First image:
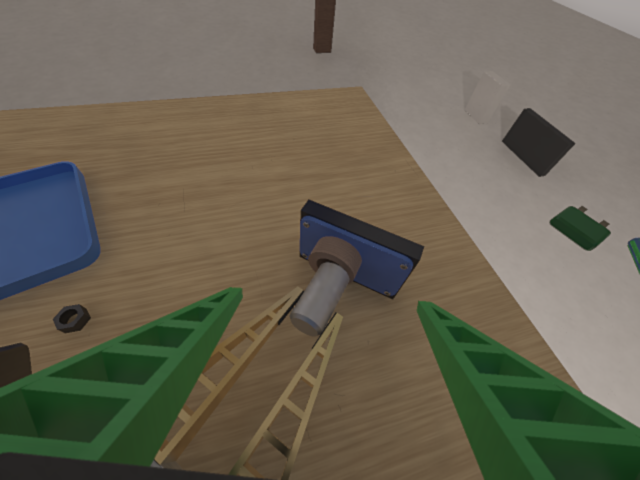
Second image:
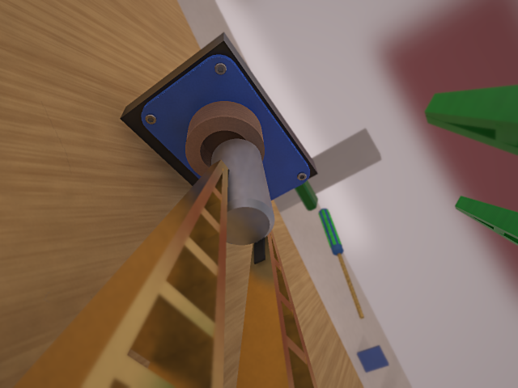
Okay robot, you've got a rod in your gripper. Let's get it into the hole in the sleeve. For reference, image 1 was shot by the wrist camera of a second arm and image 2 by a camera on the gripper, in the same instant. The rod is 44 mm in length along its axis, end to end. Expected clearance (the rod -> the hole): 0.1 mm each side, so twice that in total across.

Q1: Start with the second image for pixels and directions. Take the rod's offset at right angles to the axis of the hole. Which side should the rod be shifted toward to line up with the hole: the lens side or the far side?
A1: the lens side
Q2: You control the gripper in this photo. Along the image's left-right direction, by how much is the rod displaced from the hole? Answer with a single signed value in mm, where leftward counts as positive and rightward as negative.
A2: -4.7 mm
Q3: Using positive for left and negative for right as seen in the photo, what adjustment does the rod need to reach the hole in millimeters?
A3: +4.7 mm
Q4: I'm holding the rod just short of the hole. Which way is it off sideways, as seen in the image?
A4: Right.
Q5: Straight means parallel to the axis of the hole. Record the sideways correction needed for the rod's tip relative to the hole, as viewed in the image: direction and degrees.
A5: Right, 2.0°
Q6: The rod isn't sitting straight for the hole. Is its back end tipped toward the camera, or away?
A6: Toward
